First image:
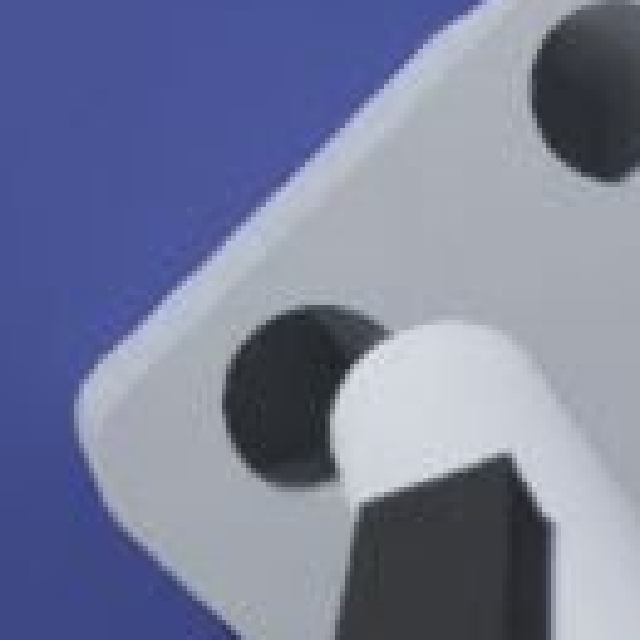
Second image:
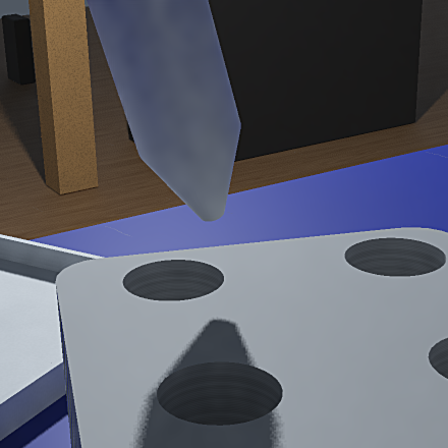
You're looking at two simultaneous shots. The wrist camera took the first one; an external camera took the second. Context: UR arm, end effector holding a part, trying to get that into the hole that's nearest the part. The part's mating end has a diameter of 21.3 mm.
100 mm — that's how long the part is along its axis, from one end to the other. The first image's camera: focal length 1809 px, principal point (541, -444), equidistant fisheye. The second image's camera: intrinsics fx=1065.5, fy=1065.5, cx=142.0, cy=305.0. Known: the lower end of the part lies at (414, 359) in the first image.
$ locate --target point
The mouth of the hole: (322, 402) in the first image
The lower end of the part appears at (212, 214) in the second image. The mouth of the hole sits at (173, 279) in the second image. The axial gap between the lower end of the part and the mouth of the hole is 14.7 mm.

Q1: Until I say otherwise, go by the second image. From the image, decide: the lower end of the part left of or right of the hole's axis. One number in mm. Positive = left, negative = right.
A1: -9
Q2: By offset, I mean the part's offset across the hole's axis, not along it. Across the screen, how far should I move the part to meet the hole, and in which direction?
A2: 9 mm to the left
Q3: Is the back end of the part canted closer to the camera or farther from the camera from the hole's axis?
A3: closer
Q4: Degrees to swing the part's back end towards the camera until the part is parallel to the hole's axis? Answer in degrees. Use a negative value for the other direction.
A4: -13
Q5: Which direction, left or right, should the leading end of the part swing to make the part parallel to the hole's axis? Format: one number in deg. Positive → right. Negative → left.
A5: -13
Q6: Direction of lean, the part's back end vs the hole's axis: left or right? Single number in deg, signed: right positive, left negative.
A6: -13
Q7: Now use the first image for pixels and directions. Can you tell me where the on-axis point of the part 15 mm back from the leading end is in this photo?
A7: (438, 411)
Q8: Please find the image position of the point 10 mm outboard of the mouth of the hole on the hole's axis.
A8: (338, 408)
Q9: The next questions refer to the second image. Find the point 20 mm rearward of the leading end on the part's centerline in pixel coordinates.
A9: (188, 133)
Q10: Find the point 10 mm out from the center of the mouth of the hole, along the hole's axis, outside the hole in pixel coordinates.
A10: (171, 236)
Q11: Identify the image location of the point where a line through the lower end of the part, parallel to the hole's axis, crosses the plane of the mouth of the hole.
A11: (213, 277)
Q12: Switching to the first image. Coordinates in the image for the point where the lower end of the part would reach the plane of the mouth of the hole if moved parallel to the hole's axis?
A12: (385, 355)
